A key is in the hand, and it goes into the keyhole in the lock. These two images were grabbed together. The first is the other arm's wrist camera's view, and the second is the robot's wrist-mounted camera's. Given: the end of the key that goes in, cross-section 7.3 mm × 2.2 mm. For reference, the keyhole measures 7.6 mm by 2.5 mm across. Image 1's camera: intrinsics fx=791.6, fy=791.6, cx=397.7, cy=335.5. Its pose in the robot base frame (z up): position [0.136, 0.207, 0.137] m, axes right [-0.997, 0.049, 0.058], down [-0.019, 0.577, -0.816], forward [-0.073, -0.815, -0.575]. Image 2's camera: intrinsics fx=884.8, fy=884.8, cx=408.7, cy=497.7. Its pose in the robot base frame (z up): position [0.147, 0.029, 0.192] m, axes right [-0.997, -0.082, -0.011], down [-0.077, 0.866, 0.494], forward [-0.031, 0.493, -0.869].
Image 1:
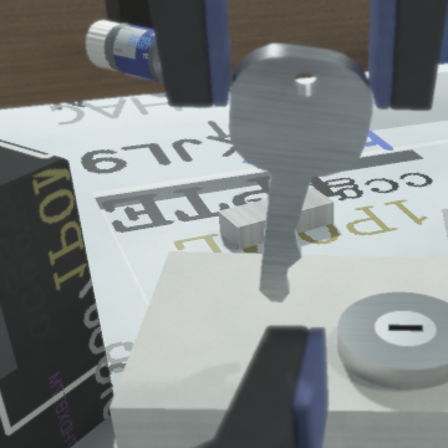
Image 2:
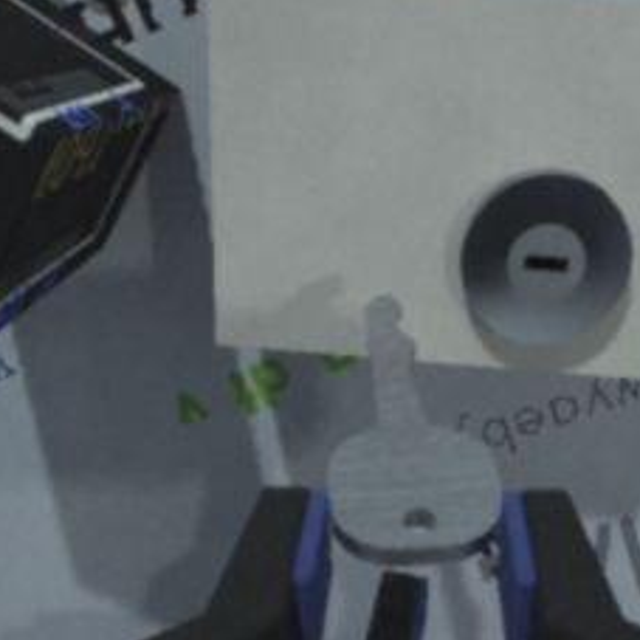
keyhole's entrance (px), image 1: (405, 328)
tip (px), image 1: (276, 297)
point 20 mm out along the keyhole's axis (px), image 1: (411, 246)
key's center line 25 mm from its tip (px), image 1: (288, 204)
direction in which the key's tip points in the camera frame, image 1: [-0.20, 0.62, 0.76]
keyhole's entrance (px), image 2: (546, 263)
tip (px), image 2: (385, 301)
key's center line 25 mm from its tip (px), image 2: (400, 398)
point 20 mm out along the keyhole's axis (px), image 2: (562, 298)
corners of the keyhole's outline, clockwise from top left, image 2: (525, 254), (569, 258), (566, 272), (523, 269)
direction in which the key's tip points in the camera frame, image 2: [-0.10, -0.71, 0.69]
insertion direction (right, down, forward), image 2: [0.01, -0.49, 0.87]
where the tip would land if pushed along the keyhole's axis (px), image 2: (387, 282)
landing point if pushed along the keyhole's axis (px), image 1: (278, 341)
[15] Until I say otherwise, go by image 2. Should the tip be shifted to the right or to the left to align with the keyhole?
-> right
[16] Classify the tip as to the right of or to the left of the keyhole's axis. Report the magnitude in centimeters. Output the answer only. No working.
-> left, 2.73 cm
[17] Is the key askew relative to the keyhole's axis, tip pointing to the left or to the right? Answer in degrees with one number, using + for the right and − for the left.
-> -3
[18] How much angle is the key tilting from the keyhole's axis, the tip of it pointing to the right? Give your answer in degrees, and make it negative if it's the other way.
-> -3
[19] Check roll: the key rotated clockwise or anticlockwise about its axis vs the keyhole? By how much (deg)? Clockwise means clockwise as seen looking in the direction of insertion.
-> anticlockwise, 4°
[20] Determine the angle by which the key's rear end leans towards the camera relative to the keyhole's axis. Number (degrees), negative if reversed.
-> -17
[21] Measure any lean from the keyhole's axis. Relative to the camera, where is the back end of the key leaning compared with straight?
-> Away from the camera
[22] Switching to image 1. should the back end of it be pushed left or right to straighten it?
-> left
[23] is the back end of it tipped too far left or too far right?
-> right
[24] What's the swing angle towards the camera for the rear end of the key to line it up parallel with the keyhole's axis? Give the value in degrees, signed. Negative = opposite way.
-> -16
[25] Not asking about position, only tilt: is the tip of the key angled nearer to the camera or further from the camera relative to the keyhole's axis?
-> further
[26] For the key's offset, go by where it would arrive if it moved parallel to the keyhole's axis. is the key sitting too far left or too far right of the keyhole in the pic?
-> too far left
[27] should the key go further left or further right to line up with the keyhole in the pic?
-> further right
